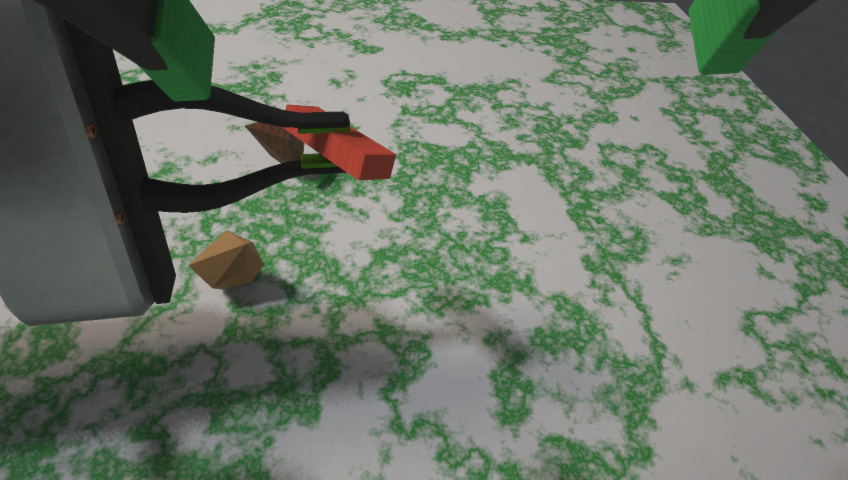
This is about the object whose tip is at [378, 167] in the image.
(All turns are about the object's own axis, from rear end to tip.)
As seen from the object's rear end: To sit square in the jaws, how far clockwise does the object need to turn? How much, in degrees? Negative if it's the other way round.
17
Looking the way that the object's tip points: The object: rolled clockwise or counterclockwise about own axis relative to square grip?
Counterclockwise
